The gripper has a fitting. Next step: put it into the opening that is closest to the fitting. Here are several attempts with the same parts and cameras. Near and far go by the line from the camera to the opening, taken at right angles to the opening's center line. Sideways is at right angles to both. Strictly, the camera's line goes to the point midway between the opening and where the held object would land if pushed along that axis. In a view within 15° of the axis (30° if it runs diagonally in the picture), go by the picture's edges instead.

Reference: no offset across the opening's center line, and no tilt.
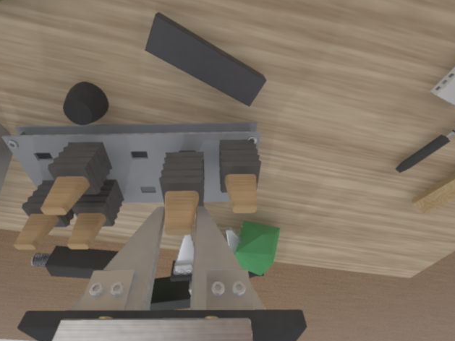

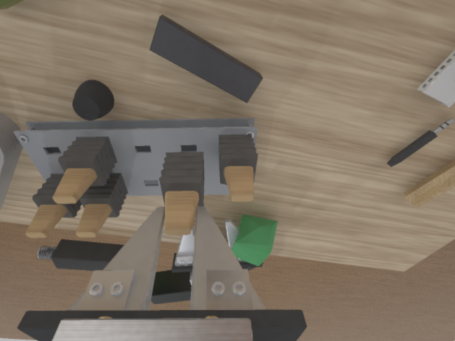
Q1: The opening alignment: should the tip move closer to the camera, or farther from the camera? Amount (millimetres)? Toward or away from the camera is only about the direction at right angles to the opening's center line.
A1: farther, 2 mm
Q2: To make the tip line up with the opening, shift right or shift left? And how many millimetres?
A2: 0 mm
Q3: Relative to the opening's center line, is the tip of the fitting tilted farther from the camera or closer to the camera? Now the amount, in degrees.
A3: 0°
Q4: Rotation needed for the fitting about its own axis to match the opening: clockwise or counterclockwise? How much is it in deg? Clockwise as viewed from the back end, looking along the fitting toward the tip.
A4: 0°
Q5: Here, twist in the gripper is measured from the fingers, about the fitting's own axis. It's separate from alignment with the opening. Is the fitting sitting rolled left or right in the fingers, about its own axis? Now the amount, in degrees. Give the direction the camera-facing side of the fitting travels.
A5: 0°
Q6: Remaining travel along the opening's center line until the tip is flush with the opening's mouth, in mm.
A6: 11 mm

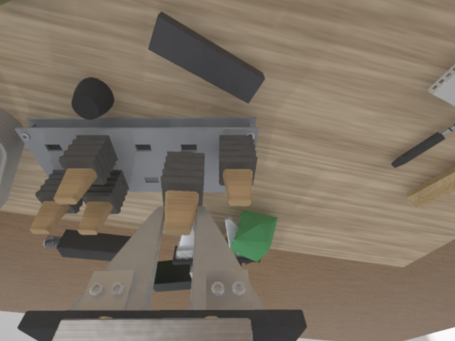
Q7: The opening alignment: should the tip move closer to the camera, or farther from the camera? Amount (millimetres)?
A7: farther, 2 mm
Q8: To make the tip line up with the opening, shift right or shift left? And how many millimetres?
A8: 0 mm
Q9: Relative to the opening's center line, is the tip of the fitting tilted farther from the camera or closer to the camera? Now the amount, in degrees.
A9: farther, 4°
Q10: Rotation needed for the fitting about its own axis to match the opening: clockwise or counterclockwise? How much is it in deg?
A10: counterclockwise, 4°
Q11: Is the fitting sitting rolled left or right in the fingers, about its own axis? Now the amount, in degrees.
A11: right, 4°
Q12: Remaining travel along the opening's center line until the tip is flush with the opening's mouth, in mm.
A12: 11 mm

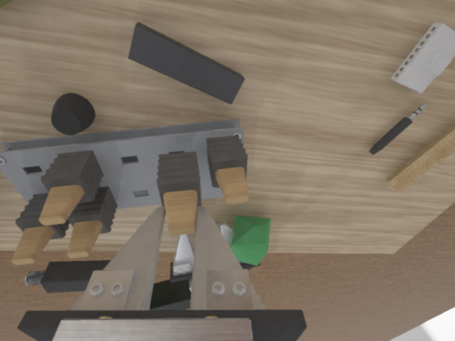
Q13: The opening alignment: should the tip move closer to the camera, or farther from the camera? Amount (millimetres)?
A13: farther, 3 mm
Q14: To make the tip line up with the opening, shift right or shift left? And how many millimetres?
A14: left, 1 mm
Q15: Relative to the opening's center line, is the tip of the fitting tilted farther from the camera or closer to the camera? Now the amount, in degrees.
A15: 0°
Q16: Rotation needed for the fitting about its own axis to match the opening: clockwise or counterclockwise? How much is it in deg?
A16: counterclockwise, 2°
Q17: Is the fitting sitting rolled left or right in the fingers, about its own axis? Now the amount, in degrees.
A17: 0°
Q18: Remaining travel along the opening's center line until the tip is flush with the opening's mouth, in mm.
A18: 6 mm

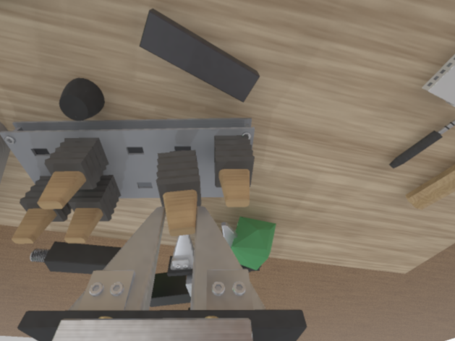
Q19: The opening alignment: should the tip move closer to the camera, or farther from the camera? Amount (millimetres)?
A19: closer, 1 mm
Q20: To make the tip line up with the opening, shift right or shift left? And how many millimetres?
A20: right, 3 mm
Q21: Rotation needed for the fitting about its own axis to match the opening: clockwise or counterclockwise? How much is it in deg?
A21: 0°
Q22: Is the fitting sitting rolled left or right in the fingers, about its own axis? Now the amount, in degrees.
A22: 0°
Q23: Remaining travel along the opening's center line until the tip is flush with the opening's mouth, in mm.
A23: 5 mm

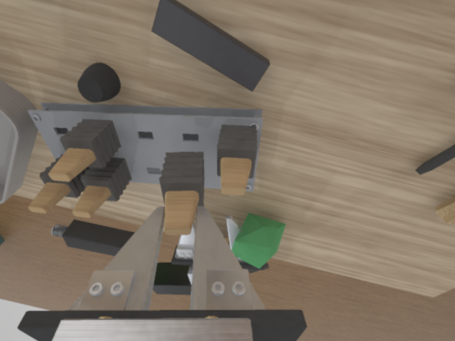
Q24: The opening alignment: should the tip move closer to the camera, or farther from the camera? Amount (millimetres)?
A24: closer, 7 mm
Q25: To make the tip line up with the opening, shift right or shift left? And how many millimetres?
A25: left, 3 mm
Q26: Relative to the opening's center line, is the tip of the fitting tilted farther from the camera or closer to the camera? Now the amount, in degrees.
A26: farther, 3°
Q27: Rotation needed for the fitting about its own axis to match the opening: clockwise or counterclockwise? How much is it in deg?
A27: counterclockwise, 1°
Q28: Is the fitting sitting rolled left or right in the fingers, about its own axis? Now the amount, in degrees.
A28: 0°
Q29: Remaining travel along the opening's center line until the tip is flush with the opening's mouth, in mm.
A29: 12 mm

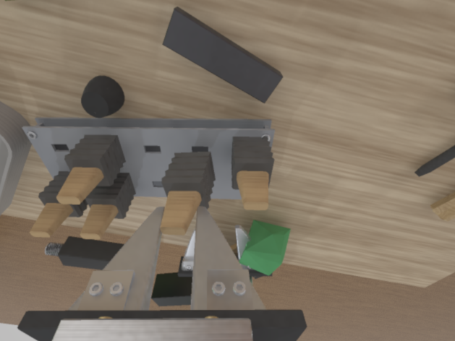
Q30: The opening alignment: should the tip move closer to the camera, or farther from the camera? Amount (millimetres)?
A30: closer, 2 mm
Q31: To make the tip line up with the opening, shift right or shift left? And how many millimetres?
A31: 0 mm
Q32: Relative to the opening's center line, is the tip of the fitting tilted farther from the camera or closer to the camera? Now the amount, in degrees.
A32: closer, 1°
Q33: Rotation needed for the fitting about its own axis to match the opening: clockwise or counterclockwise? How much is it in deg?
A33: clockwise, 8°
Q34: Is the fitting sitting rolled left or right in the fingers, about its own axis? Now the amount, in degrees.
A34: left, 8°
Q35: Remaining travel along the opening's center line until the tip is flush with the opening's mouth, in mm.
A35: 3 mm

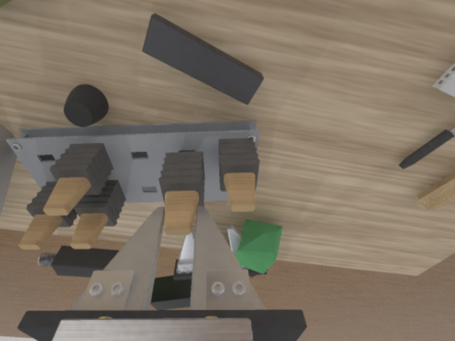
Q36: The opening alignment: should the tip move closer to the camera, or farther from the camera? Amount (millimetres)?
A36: 0 mm
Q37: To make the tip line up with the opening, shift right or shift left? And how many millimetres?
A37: 0 mm
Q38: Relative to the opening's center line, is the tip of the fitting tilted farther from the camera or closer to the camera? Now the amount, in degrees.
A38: 0°
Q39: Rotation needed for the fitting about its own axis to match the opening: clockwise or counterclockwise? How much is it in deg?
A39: 0°
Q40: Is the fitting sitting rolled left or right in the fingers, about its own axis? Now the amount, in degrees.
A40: left, 1°
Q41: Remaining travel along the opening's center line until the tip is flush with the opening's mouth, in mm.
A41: 1 mm
